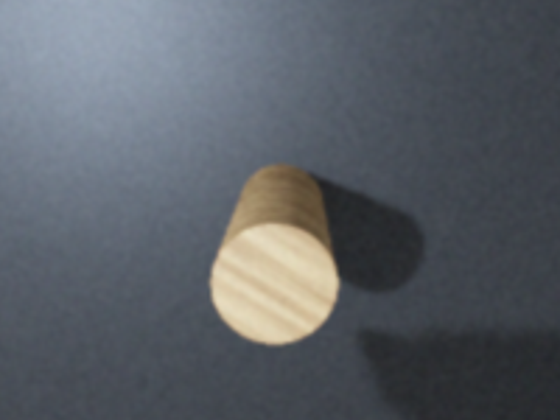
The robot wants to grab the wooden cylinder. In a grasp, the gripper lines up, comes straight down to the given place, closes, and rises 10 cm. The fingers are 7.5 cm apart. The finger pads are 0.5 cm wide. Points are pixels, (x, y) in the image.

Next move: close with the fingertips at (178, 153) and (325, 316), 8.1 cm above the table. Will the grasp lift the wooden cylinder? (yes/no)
yes
